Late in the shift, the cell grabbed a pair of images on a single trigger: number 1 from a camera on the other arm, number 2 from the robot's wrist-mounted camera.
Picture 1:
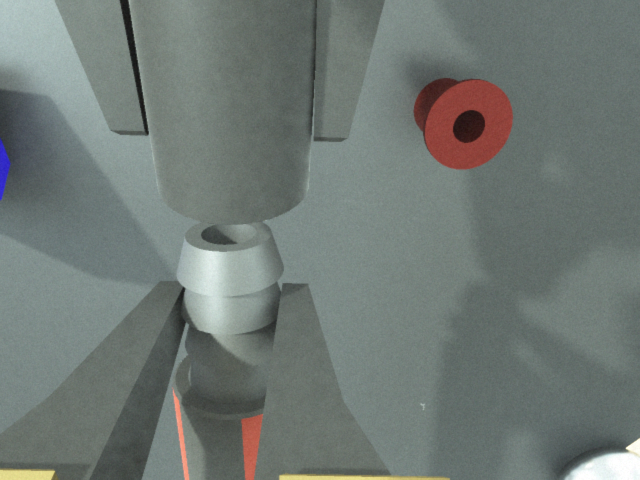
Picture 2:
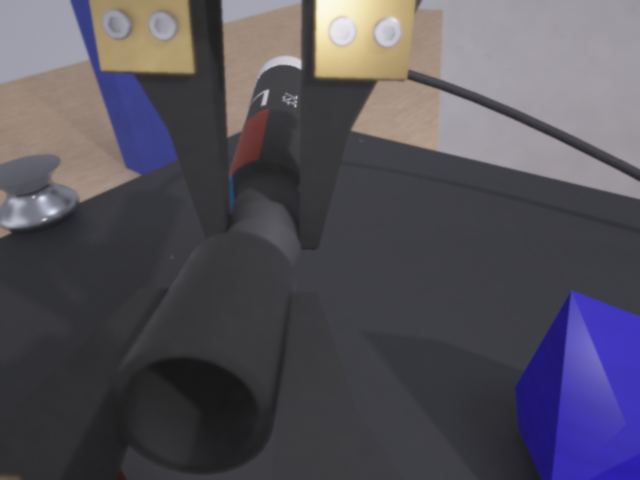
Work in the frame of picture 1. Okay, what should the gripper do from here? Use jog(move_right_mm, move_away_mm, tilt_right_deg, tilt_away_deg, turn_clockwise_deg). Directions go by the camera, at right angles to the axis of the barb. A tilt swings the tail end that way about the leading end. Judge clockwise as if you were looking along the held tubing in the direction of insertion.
jog(-1.4, 5.2, 0, 12, 0)
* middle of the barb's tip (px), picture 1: (228, 233)
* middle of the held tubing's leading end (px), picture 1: (235, 183)
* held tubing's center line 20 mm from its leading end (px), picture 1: (228, 41)
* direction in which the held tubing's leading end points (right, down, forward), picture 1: [-0.06, 0.80, 0.60]
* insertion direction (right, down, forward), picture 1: [-0.02, 0.91, 0.42]
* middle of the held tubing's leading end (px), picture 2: (240, 281)
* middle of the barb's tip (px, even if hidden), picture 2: (258, 268)
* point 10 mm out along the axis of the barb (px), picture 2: (254, 300)
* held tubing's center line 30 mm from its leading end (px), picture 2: (202, 385)
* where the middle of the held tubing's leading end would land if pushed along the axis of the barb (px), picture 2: (246, 250)
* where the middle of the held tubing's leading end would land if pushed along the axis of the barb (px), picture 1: (238, 246)
